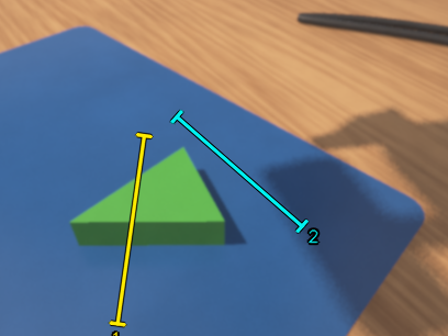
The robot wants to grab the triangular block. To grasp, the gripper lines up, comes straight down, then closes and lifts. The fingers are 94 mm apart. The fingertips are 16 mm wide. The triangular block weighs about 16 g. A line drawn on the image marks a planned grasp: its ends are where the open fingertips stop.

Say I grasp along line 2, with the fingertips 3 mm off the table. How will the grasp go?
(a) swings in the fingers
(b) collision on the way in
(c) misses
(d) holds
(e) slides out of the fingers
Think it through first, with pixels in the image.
Open fingertips: (176, 116) and (302, 226)
Way in: clear.
Between the pads: nothing. They close 10 mm to the side of it.
Answer: c
